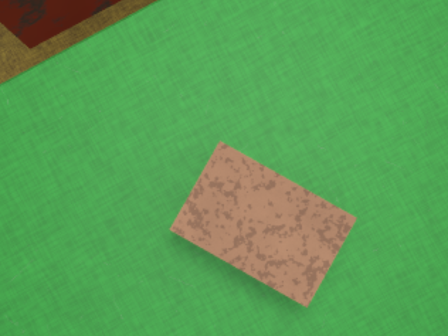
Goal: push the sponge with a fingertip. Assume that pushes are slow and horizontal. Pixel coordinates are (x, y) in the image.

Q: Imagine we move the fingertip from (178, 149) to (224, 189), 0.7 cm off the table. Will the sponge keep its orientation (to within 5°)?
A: Yes.
